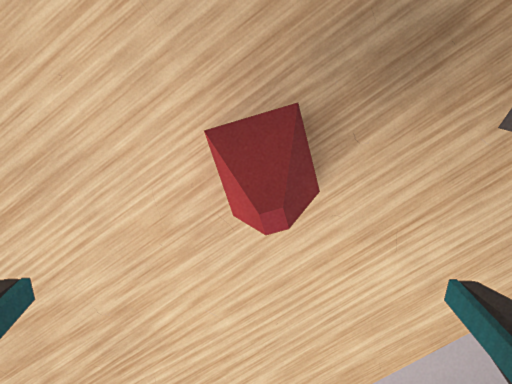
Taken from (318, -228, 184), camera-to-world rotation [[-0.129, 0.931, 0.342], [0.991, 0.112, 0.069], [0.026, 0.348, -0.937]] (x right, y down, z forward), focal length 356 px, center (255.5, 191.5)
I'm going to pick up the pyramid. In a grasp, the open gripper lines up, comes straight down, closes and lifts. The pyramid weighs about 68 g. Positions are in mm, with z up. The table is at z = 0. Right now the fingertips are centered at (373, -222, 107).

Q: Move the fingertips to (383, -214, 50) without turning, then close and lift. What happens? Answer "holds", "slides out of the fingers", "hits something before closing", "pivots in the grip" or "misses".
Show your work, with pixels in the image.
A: Open fingertips: (132, 227) and (384, 229)
Their height above the table: 50 mm
Way in: clear.
The fingers overlap it by 5 mm from their tips.
They meet a corner or a slope.
That's too steep for friction to hold.
Answer: slides out of the fingers
